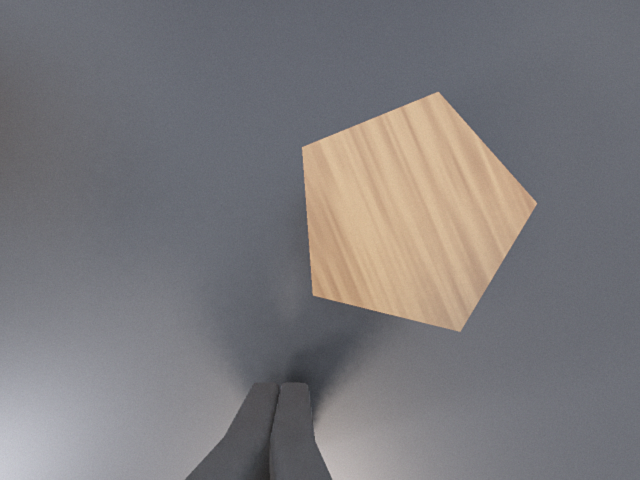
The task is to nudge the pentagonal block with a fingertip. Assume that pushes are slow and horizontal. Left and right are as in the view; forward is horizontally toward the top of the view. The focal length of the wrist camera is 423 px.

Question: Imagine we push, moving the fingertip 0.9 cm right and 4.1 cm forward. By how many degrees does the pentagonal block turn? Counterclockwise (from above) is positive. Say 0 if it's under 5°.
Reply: -35

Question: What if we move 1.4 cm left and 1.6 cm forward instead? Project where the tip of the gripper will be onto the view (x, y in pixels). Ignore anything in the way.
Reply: (221, 350)

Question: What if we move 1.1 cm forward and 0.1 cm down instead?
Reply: (281, 374)

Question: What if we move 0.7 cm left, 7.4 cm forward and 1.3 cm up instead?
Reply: (241, 80)
